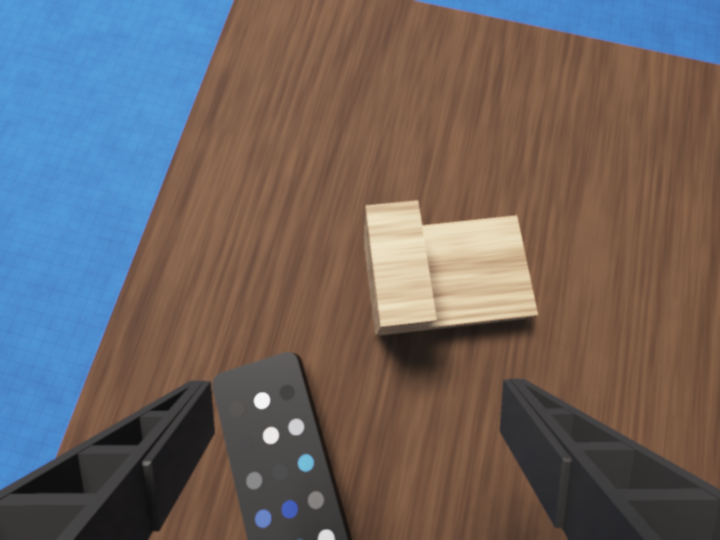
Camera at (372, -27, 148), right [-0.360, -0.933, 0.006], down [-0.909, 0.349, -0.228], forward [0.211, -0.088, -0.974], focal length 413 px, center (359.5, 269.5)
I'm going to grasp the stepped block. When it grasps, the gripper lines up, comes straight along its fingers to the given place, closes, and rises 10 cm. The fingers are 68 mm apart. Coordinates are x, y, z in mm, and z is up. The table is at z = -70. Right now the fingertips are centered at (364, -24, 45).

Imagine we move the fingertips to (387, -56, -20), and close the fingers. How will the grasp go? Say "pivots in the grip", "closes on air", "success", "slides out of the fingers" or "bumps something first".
success

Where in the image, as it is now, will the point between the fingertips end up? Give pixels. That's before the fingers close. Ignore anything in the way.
(408, 306)

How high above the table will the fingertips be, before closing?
50 mm
